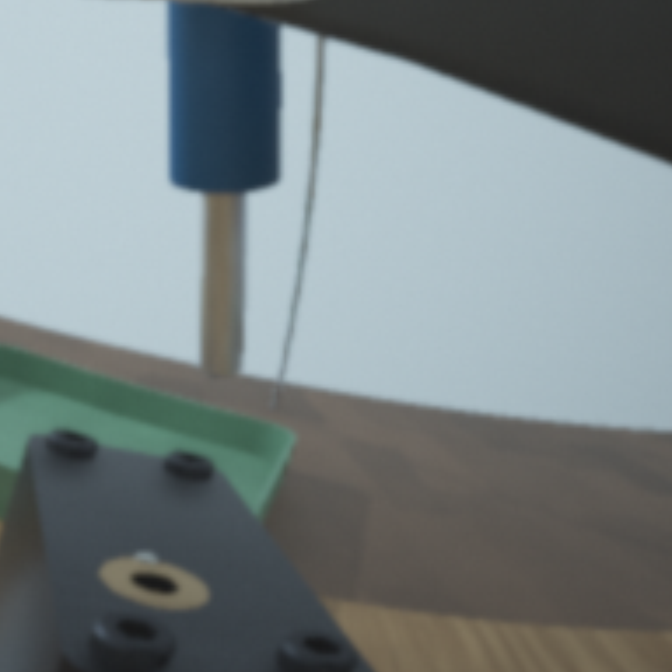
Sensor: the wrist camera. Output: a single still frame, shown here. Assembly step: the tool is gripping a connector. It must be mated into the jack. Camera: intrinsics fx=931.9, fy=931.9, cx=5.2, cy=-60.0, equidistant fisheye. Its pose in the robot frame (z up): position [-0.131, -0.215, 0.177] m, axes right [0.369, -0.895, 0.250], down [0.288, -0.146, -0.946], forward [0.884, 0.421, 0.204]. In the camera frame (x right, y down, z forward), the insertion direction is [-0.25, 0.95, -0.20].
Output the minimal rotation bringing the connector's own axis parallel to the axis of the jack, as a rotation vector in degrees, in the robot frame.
[10, 18, 0]
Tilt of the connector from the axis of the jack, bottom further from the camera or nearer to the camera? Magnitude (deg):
Further, 17 degrees
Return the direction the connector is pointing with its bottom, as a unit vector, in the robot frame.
[0.31, -0.17, -0.93]
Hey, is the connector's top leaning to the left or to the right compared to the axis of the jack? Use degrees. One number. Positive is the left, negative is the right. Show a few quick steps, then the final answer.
Bottom at [220, 371]
30 mm back along its center line: [224, 35]
If it were straight, that would be at [299, 44]
The difference has a component of 71.2 px to the left
At about 11.56 px/mm, that's 71.2 / 11.56 = 6.2 mm
Its top leans asin(6.2 / 30) = 12° that way, so its bottom points to the right
Answer: 12
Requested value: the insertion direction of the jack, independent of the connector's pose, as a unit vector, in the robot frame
[0.00, 0.00, -1.00]
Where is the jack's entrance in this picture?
[154, 583]
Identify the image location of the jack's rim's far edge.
[158, 573]
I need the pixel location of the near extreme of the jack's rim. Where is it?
[151, 593]
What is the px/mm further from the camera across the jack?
4.2
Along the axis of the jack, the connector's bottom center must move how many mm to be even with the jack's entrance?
21.6 mm
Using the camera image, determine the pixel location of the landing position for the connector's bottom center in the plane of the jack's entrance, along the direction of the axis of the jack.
[153, 583]
